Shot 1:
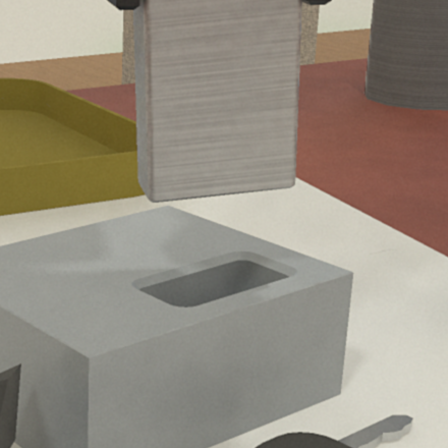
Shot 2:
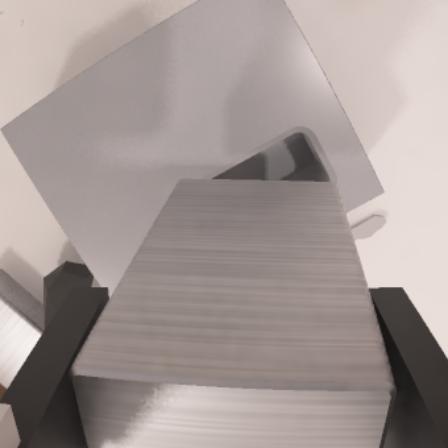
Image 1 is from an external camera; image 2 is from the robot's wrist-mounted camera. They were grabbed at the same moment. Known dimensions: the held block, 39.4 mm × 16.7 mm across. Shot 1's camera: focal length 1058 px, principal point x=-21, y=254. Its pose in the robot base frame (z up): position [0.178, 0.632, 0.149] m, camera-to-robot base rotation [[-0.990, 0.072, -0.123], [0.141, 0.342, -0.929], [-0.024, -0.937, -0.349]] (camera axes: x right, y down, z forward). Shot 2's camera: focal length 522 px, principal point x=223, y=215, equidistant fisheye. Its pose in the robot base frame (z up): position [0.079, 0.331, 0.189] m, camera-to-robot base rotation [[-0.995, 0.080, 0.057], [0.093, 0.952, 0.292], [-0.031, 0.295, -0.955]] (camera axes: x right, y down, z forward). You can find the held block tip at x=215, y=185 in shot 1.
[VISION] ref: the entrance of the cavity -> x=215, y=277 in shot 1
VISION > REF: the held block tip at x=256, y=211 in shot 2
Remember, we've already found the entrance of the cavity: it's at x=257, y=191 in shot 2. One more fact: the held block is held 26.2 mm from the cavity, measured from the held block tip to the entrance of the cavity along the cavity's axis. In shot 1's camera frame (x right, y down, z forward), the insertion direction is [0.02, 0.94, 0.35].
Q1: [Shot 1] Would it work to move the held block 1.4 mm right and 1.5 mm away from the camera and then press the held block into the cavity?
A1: Not yet. That move goes the wrong way. Tilt the held block's rear end 3° right and 5° away from the camera, pivoting on its tip. Roll it 29° counterclockwise, as seen from its rear end. Move the held block 1.4 mm right and 1.5 mm toward the camera. Then push it straight in.

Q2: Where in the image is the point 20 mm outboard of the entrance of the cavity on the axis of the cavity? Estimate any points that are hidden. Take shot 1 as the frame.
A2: x=219, y=208

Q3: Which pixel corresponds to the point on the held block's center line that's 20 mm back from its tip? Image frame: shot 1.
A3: x=215, y=114

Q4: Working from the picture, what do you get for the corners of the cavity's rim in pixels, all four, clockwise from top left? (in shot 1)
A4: x=133, y=283, x=244, y=252, x=295, y=271, x=182, y=306

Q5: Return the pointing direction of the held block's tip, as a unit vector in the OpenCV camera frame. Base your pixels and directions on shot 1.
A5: [0.09, 0.90, 0.42]

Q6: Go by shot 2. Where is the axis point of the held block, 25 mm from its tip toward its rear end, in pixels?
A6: x=251, y=255

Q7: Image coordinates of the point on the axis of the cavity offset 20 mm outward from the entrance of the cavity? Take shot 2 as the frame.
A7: x=259, y=211

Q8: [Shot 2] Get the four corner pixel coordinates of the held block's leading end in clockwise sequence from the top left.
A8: x=180, y=180, x=334, y=184, x=330, y=240, x=182, y=236

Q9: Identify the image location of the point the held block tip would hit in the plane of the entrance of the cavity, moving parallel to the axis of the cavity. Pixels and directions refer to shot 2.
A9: x=254, y=185

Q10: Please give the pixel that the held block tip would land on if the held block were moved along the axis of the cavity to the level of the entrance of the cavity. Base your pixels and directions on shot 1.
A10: x=210, y=275

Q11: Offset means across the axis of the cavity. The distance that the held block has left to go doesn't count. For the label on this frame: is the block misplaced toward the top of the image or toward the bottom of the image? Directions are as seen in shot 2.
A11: Top

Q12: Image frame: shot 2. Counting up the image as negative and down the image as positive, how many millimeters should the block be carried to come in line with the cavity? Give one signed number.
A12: +1.8 mm

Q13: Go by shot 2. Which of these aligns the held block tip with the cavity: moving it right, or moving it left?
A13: right

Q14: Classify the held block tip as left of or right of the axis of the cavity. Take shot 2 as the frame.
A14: left
